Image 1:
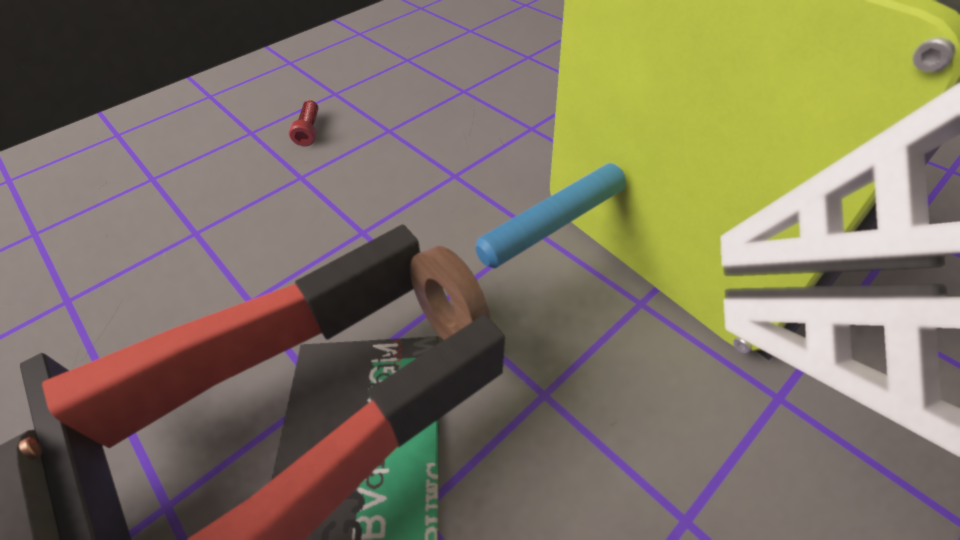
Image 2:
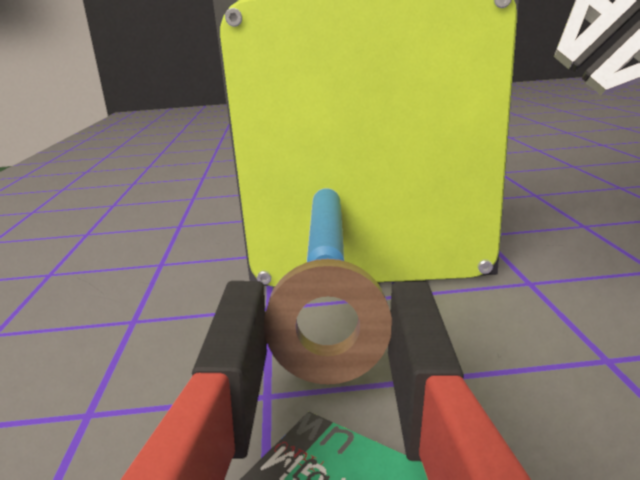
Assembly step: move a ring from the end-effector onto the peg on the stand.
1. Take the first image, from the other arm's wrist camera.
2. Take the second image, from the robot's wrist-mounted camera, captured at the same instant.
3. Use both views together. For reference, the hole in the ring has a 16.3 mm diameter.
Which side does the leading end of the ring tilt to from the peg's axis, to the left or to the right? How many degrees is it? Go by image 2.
1° left

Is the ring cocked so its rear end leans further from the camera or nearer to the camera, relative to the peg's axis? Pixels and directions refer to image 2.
nearer

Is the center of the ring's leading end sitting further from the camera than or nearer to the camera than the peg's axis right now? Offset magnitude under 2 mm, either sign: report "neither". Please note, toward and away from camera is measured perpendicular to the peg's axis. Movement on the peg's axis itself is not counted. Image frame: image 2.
further

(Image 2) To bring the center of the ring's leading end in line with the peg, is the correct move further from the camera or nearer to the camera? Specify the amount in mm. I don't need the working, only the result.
10.0 mm nearer
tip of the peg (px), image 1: (482, 256)
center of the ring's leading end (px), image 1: (457, 293)
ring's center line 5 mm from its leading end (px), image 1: (443, 301)
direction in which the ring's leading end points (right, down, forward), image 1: [0.78, -0.41, 0.48]
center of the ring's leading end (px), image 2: (327, 316)
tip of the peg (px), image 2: (325, 265)
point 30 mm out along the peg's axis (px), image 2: (324, 324)
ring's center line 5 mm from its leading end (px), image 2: (327, 324)
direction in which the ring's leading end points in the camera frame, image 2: [0.00, -0.25, 0.97]
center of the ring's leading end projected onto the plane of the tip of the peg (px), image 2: (327, 298)
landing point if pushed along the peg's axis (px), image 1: (483, 277)

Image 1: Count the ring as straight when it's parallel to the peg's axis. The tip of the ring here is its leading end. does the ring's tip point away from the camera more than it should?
yes

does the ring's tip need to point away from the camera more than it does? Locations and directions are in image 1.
no

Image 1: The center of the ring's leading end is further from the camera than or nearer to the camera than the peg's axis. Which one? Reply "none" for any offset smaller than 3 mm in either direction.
further

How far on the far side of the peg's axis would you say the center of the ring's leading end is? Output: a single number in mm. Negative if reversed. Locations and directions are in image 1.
8.2
